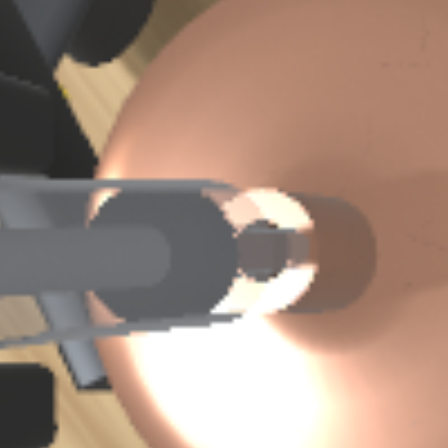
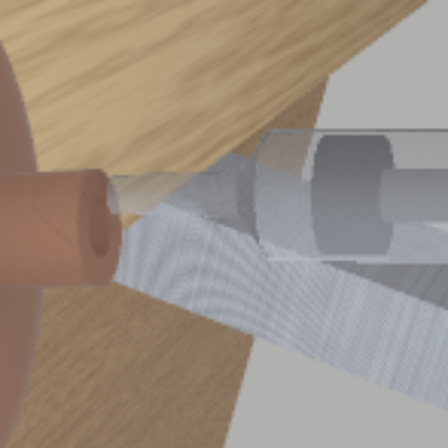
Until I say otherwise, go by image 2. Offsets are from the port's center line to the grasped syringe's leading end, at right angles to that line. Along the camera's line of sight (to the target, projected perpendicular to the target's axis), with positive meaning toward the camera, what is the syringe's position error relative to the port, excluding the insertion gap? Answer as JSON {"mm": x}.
{"mm": -1.5}
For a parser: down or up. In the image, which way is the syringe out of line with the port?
up
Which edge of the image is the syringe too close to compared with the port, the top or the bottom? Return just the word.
top
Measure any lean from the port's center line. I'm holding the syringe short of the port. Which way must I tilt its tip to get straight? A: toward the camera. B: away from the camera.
B
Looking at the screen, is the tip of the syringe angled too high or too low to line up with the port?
Too high
